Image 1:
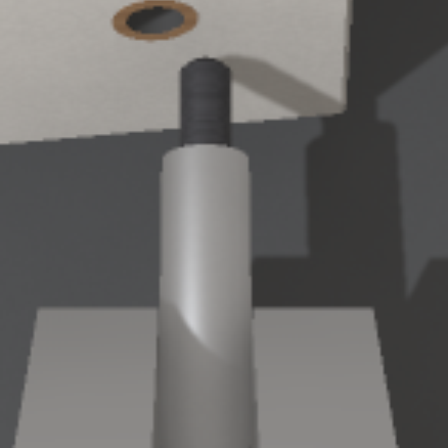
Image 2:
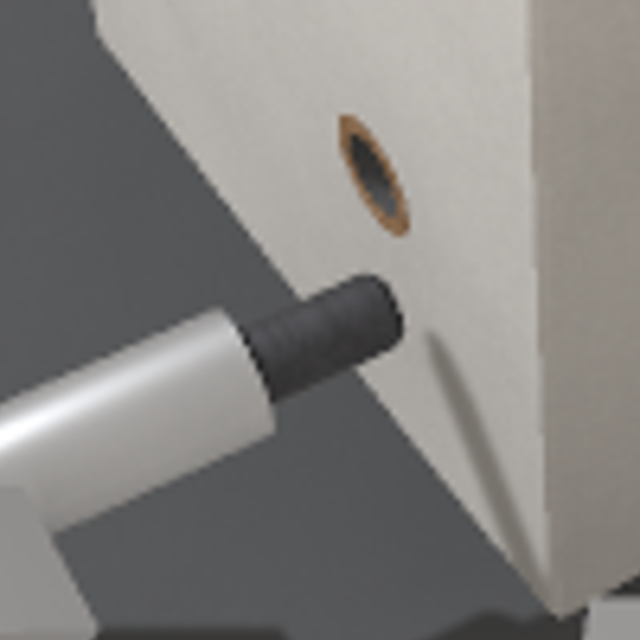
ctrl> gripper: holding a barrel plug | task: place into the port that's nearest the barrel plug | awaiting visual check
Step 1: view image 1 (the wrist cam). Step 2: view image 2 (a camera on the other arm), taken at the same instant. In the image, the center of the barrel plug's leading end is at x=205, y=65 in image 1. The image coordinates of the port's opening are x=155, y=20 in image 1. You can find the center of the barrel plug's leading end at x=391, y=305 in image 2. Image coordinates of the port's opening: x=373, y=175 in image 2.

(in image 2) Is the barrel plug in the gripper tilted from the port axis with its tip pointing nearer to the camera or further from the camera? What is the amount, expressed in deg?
nearer, 3 deg
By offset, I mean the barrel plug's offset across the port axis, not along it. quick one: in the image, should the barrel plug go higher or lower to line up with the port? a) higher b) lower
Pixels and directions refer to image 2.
a
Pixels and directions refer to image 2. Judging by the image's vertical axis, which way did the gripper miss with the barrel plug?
Down
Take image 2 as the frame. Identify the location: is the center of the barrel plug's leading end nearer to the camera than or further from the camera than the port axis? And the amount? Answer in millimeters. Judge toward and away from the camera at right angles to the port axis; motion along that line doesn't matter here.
further, 3 mm
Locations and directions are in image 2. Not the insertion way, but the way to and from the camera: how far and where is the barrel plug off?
3 mm too far from the camera
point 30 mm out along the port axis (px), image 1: x=173, y=303
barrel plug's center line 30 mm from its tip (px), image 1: x=205, y=343
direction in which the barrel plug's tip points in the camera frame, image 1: [0.00, -0.88, 0.47]
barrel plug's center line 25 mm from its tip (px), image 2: x=51, y=458
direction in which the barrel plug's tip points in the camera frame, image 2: [0.82, -0.37, 0.43]
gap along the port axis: 2 mm
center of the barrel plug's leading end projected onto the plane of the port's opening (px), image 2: x=416, y=292
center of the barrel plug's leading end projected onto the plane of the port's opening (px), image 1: x=204, y=48
